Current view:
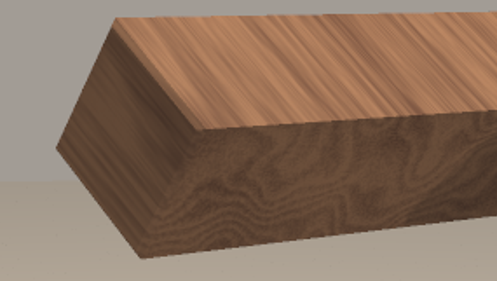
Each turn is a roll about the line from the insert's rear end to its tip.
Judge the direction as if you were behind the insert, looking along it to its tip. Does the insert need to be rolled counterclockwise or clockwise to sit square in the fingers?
Clockwise
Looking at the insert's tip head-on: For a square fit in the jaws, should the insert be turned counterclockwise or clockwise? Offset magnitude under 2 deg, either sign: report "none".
Counterclockwise
